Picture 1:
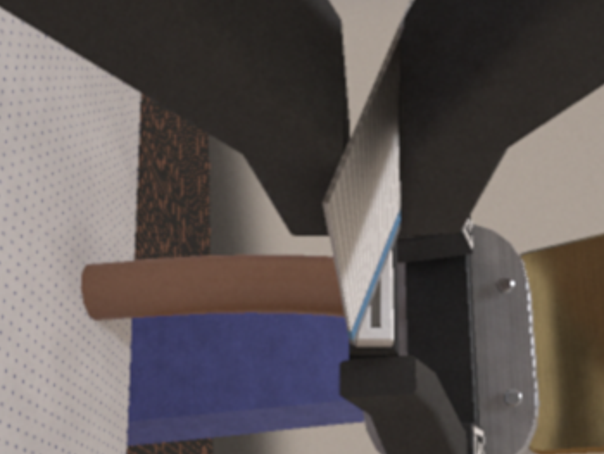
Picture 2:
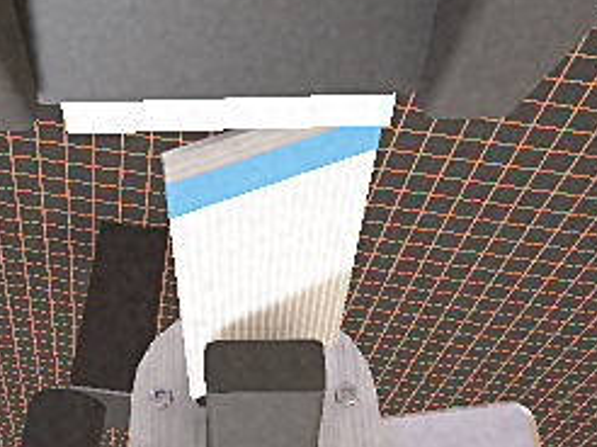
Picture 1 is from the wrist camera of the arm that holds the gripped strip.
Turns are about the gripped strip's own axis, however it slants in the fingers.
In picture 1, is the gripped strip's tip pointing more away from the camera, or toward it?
away
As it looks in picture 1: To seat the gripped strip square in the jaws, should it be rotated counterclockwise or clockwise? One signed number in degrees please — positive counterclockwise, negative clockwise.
21.3
